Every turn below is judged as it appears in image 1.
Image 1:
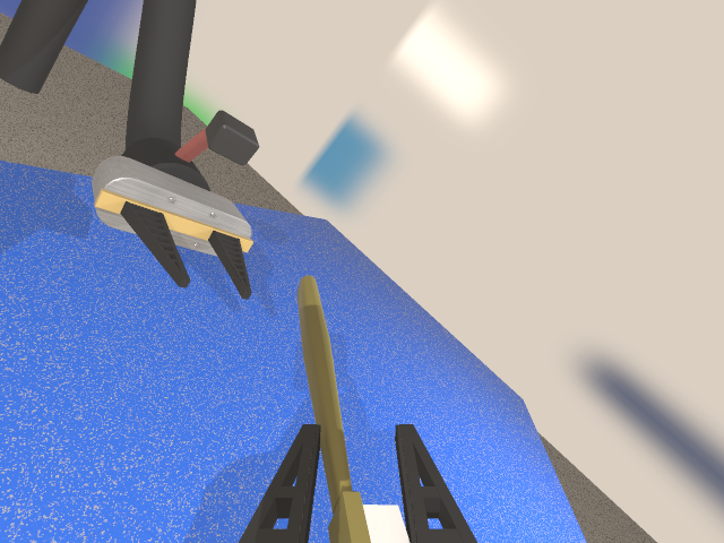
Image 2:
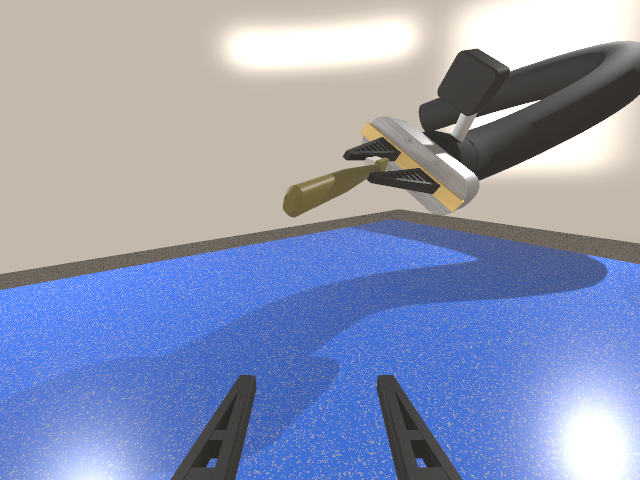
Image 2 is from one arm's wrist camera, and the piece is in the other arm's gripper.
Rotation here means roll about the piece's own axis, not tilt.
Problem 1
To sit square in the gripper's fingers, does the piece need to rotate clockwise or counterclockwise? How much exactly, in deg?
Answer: counterclockwise, 18°
